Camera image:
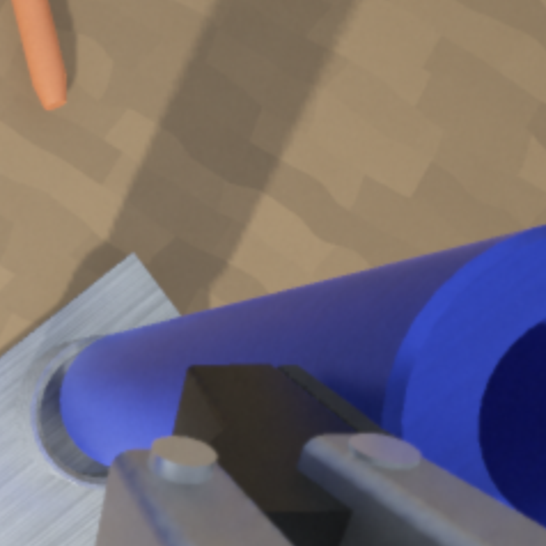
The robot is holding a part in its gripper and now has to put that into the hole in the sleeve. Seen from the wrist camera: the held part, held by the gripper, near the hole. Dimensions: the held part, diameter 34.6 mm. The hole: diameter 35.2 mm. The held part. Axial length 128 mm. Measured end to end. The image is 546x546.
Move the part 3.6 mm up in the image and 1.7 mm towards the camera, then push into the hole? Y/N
No. That move goes the wrong way. Tilt the part's tail end 4 deg away from the camera, pivoting on its leading end. Shift the part 3.6 mm down in the image and 1.7 mm towards the camera. Then guide it straight in.

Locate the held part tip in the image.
[129, 400]

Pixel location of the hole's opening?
[108, 412]

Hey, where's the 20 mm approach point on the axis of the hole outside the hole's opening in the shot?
[138, 415]

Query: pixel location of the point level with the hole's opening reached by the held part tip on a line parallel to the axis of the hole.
[115, 399]

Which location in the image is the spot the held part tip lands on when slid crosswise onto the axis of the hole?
[121, 413]

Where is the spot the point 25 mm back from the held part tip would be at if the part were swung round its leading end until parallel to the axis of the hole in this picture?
[173, 401]
